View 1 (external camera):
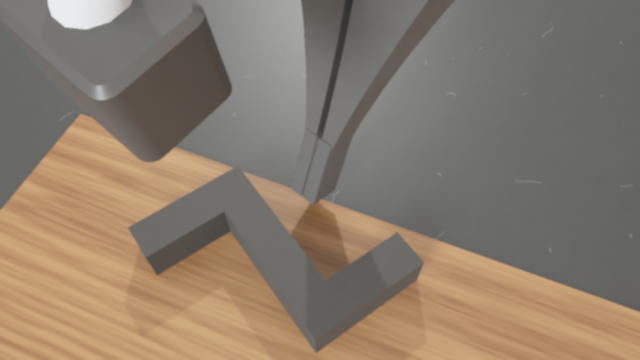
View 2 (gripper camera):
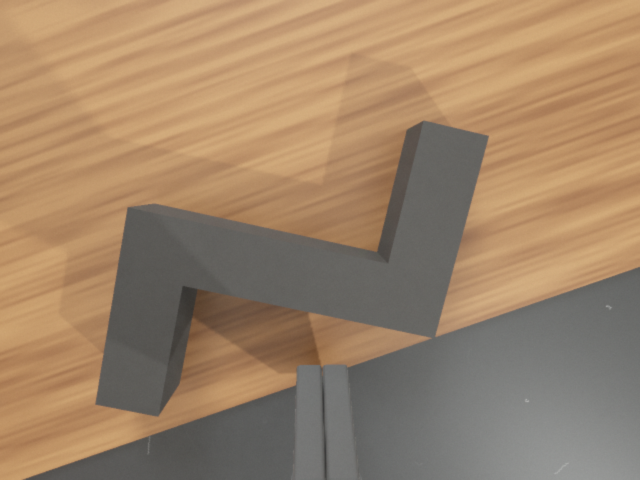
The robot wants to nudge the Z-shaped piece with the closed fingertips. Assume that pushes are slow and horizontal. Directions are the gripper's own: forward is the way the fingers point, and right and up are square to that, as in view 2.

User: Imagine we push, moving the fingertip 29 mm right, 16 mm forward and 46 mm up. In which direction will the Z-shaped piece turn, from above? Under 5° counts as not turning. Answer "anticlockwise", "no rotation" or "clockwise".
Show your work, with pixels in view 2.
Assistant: The push goes from [322, 385] to [438, 193].
In view 2, it goes mostly up.
The center of mass is at [287, 267].
The push's line passes right of the center of mass.
Pushing up, right of the center of mass, turns it counterclockwise.
Answer: anticlockwise

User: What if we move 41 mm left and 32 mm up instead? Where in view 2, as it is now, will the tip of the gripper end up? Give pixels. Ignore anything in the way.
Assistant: [136, 281]

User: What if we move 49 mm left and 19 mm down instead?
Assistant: [143, 439]
